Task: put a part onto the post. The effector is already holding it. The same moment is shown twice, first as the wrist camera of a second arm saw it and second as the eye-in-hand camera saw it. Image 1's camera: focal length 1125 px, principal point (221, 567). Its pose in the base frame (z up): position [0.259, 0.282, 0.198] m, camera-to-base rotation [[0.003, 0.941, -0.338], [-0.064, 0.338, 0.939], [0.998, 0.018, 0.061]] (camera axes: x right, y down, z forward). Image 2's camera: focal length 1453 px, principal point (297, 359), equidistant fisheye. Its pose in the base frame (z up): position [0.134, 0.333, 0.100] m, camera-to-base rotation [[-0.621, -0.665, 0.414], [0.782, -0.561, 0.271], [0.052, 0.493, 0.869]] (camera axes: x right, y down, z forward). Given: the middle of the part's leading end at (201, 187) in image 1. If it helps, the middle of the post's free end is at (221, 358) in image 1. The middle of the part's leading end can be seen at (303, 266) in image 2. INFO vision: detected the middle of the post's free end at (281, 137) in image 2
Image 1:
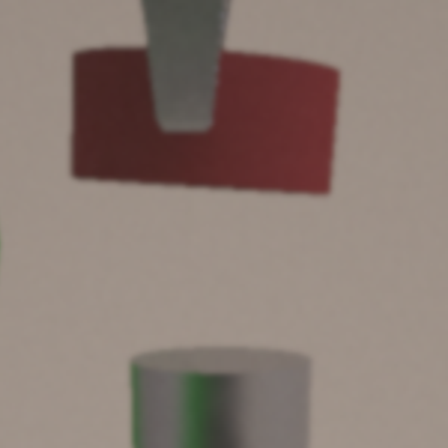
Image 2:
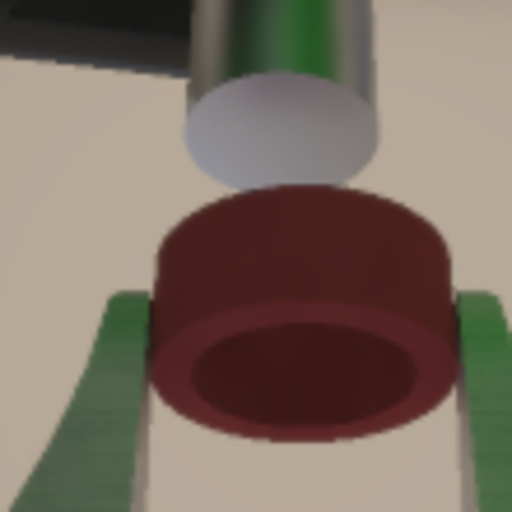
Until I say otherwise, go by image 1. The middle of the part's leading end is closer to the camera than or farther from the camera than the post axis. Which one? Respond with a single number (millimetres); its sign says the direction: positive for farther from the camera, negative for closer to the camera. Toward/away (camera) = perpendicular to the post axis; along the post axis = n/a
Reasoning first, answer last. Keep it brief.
Image 1: leading end at (201, 187), post at (221, 358)
Image 2: leading end at (303, 266), post at (281, 137)
Let g be the gap along the axis, d the offset away from image 1's camera, and s the offset to the right in image 1
s ≈ -1.9 mm
In image 1 it looks 16.0 mm out along the axis: 0.99 g + 0.14 d = 16.0
In image 2 it looks 1.9 mm across the axis (right is positive): 1.0 d + 0.02 s = 1.9
Solving: g = 15.9 mm, d = 1.9 mm
So: 1.9

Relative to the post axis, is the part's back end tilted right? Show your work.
Leading end at (201, 187)
10 mm back along its center line: (206, 73)
If it were straight, that would be at (200, 73)
The difference has a component of 6.5 px right
At about 10.83 px/mm, that's 6.5 / 10.83 = 0.6 mm
Its back end leans asin(0.6 / 10) = 3° that way, so its leading end points left
So: yes
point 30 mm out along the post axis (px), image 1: (221, 21)
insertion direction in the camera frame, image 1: [0.00, 0.95, 0.32]
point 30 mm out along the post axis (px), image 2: (279, 423)
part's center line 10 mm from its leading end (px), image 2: (304, 371)
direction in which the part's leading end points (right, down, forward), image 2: [-0.01, -0.88, 0.47]
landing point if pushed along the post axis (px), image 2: (302, 124)
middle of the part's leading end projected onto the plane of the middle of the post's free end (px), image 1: (201, 355)
